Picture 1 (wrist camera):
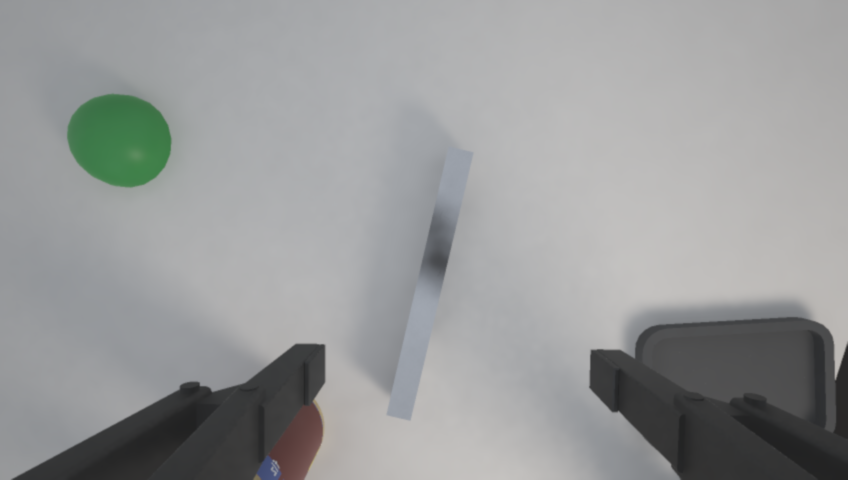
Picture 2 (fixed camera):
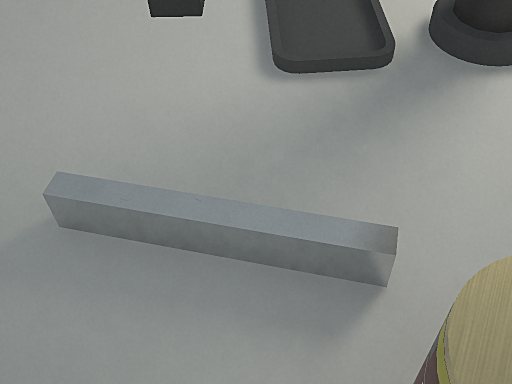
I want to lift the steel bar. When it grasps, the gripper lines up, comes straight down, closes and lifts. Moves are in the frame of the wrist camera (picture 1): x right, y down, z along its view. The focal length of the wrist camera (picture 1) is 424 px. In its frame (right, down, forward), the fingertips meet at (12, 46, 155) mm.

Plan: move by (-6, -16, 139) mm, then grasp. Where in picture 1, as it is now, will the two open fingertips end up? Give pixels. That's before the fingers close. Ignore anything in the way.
(362, 282) and (501, 284)

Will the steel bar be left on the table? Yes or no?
Yes
